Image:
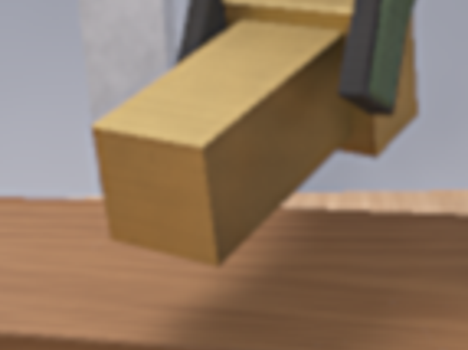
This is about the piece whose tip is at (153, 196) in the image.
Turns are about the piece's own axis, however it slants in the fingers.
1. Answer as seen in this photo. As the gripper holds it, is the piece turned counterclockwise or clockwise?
Clockwise
